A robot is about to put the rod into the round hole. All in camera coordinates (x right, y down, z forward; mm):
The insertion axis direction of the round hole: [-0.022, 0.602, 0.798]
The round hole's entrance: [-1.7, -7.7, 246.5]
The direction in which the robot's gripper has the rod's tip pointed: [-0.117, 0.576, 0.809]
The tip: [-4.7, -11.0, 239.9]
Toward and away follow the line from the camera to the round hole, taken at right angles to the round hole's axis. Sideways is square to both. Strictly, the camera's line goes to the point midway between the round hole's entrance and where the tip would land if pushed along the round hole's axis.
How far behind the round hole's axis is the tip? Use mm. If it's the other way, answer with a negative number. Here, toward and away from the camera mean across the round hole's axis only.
-1
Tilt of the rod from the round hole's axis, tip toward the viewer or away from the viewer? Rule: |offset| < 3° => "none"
none
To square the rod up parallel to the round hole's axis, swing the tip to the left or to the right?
right
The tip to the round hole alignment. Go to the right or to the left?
right
